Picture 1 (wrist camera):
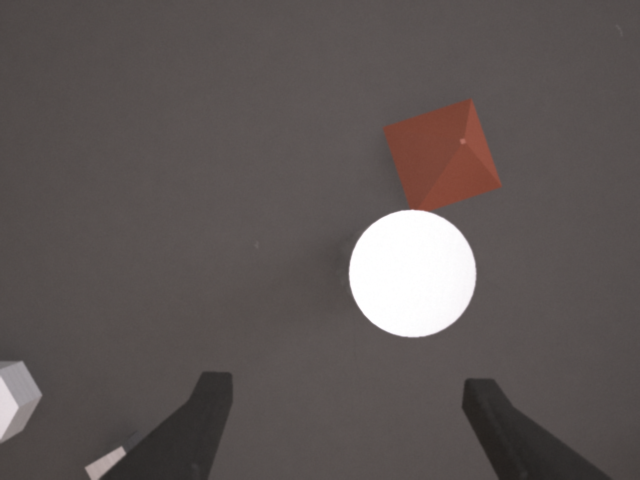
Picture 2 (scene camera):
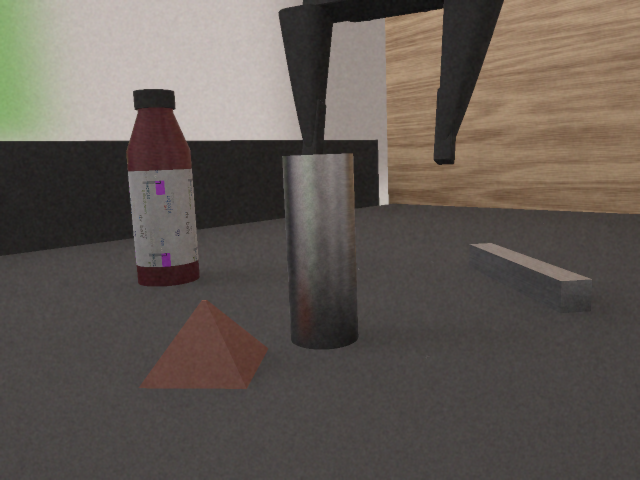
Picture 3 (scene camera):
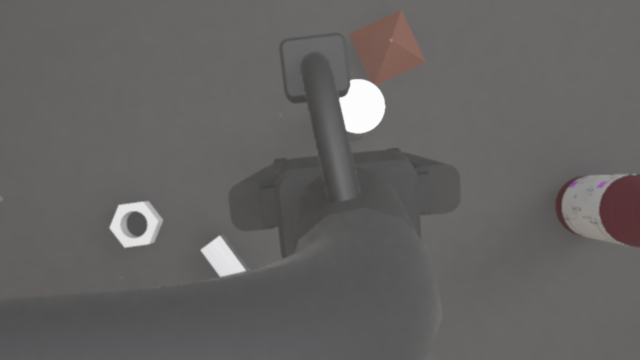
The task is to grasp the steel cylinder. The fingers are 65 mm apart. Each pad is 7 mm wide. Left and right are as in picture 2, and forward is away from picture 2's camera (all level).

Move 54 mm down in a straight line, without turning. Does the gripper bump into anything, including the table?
No.
